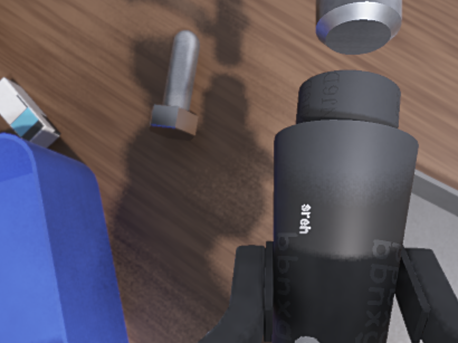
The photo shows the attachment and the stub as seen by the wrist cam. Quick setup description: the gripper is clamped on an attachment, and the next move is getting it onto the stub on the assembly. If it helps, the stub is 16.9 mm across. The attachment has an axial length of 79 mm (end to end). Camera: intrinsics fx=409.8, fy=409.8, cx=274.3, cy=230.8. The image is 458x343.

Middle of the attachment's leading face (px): (348, 93)
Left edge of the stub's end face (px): (325, 41)
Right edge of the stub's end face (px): (390, 35)
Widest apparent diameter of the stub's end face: 66 px
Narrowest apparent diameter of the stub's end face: 35 px
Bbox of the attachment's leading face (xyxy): [298, 69, 400, 113]
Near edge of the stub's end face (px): (358, 19)
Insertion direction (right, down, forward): [0.02, -1.00, 0.09]
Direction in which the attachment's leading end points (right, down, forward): [0.10, -0.99, 0.09]
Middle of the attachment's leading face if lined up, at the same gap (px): (357, 82)
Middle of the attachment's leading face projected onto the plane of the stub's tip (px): (348, 52)
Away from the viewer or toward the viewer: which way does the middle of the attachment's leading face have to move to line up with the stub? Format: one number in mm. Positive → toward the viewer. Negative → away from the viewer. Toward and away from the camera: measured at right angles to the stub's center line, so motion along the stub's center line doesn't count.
5.1
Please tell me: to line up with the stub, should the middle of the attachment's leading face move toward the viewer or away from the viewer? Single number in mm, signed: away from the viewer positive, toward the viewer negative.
-5.1
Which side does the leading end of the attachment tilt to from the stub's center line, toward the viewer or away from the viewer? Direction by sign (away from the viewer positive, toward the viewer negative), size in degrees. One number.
1
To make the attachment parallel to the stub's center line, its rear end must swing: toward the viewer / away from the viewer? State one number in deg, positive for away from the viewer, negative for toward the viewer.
1
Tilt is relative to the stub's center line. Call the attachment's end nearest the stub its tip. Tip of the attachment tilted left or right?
Right
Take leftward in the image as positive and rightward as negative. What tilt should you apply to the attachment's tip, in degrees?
5°
